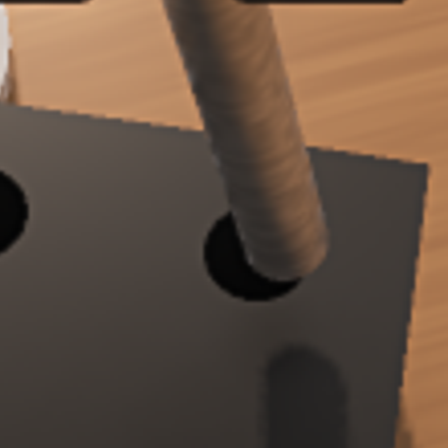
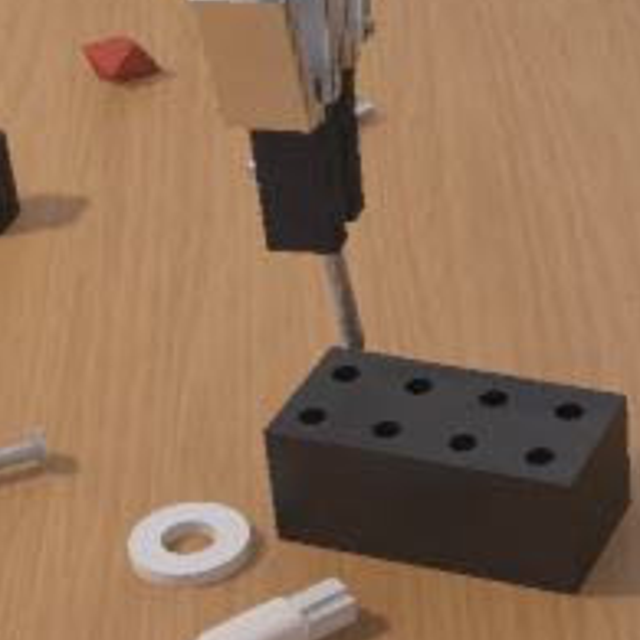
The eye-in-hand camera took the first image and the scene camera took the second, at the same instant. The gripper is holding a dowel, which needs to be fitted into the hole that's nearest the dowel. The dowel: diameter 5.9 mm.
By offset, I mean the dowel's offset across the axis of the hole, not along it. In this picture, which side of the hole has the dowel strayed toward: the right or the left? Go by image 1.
It has strayed toward the right.
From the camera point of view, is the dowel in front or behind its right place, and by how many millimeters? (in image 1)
In front, 2.7 mm
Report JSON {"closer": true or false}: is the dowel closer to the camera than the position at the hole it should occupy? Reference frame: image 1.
{"closer": true}
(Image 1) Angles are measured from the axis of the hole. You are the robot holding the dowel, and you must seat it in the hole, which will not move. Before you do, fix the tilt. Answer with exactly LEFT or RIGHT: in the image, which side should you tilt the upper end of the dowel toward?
RIGHT
